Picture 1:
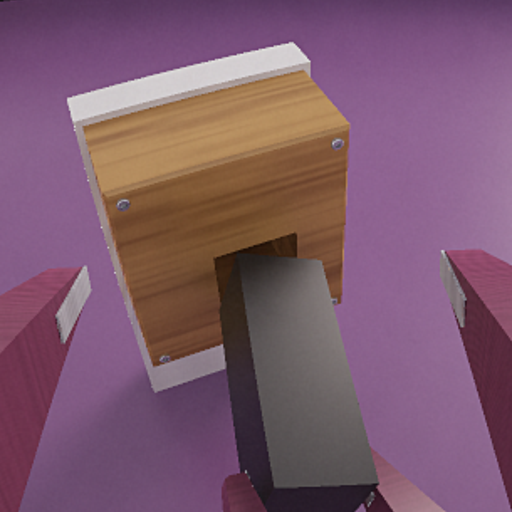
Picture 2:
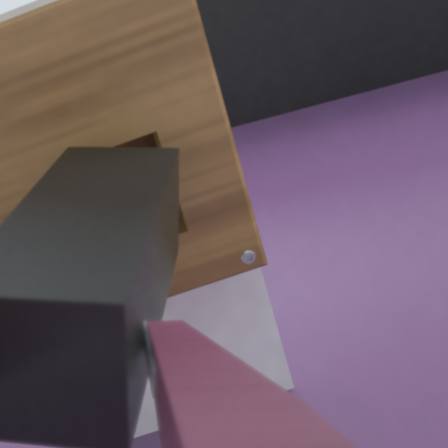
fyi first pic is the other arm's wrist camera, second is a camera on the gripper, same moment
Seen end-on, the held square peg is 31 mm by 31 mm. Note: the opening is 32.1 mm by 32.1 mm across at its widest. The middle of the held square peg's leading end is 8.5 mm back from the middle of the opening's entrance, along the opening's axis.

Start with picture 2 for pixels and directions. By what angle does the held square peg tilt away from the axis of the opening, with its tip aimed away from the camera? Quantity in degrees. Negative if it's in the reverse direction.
-2
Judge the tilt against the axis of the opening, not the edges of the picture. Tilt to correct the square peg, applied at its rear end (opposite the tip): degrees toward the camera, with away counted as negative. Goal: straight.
2°
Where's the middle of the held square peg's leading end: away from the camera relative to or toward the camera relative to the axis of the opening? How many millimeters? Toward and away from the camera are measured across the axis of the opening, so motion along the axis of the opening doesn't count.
Toward, 2.3 mm
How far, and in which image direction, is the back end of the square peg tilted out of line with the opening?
14° to the left
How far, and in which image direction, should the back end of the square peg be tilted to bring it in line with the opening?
14° to the right
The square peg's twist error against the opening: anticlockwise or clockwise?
The twist error is clockwise.
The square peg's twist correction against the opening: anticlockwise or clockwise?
The twist correction is anticlockwise.
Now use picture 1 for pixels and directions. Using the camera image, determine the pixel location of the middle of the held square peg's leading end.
x=268, y=285
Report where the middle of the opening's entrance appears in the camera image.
x=258, y=274
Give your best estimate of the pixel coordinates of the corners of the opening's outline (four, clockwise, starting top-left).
x=213, y=258, x=296, y=232, x=298, y=289, x=222, y=314
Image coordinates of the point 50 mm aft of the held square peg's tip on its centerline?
x=290, y=401
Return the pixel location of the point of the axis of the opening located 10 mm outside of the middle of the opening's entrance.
x=267, y=293
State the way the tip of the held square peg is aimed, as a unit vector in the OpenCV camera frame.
[-0.18, -0.69, 0.70]
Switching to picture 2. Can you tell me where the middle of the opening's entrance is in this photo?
x=121, y=200
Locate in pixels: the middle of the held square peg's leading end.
x=124, y=200
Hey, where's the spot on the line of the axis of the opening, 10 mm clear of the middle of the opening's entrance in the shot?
x=123, y=210
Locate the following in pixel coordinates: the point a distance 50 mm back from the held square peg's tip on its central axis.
x=86, y=279
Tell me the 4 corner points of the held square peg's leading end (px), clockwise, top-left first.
x=68, y=146, x=179, y=147, x=178, y=252, x=75, y=247
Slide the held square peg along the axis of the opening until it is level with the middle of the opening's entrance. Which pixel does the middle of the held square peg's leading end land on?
x=122, y=192
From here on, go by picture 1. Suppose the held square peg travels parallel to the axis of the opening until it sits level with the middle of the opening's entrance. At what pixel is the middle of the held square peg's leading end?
x=260, y=269
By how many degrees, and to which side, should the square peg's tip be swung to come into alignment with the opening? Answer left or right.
13 degrees, left
